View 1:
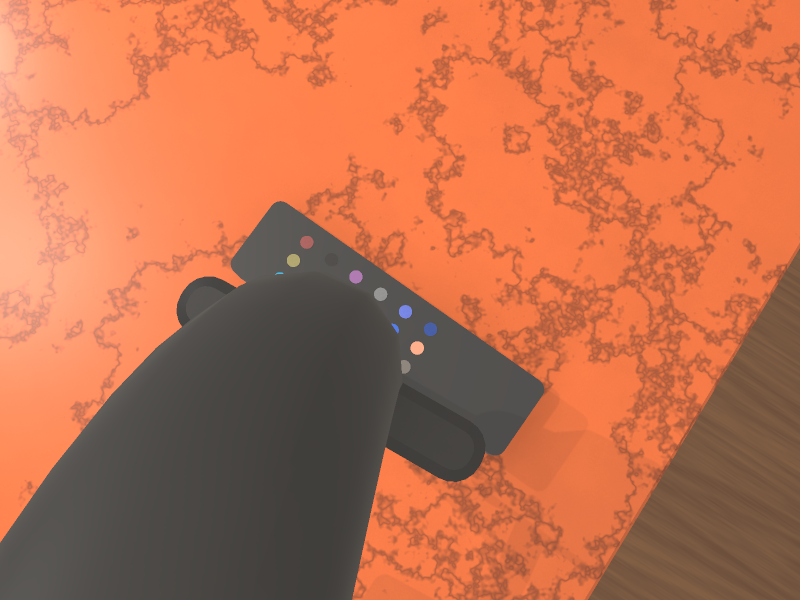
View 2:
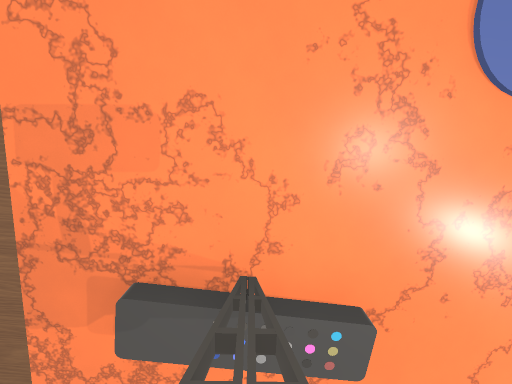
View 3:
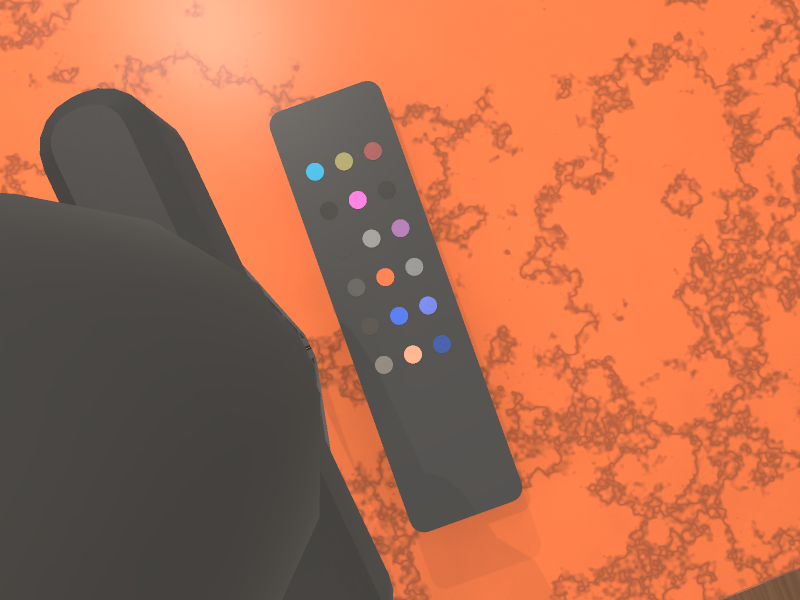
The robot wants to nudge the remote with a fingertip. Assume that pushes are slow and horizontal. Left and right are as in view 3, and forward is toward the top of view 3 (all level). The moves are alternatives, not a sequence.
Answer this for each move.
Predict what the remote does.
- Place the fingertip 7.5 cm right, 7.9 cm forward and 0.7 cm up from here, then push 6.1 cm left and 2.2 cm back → It slides, and turns counterclockwise by about 20° (seen from above).
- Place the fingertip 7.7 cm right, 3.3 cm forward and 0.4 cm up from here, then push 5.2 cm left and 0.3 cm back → It slides, and turns counterclockwise by about 20° (seen from above).
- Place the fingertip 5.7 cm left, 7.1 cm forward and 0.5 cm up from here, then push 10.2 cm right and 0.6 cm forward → It slides, and turns clockwise by about 30° (seen from above).
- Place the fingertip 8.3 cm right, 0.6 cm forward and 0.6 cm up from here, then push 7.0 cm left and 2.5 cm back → It slides, and turns clockwise by about 35° (seen from above).
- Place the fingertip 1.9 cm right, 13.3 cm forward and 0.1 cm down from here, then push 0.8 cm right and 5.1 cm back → It slides along with almost no turn.
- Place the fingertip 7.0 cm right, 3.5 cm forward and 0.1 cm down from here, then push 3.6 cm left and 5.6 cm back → It slides, and turns clockwise by about 20° (seen from above).
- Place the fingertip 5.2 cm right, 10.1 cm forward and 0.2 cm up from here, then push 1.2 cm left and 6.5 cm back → It slides, and turns counterclockwise by about 10° (seen from above).
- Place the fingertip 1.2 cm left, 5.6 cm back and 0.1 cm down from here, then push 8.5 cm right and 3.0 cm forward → It slides, and turns counterclockwise by about 25° (seen from above).
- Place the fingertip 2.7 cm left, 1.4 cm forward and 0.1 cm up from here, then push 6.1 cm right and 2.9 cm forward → It slides, and turns clockwise by about 20° (seen from above).
